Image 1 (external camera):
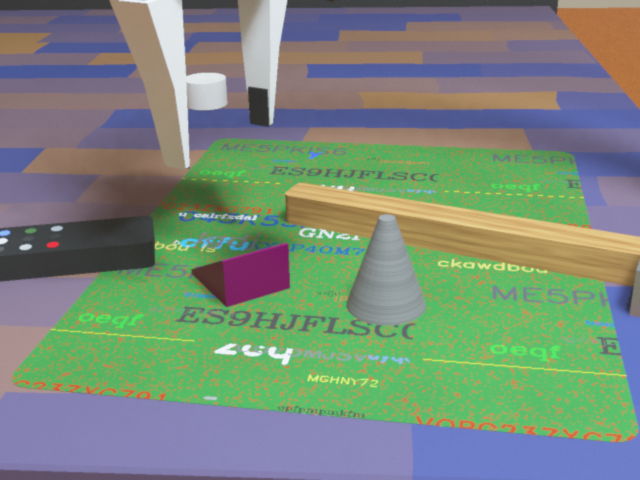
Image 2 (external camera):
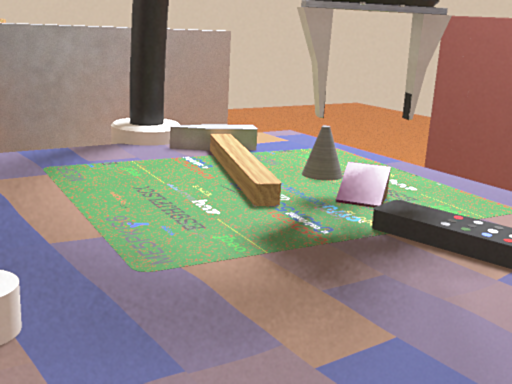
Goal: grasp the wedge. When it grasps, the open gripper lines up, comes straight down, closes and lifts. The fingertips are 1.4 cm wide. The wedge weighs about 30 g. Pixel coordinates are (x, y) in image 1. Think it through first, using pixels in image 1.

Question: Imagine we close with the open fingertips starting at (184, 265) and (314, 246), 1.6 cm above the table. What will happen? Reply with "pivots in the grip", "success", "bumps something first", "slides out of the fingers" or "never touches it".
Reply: Way in: clear.
The fingers overlap it by 0.8 cm from their tips.
Width at the pads: 4.2 cm
Once gripped, the pads press on it about 20° from head-on.
Weight: about 30 g
Center of mass: (244, 270), 0.6 cm horizontally from the middle of where it's gripped
The pads can hold that.
Answer: success
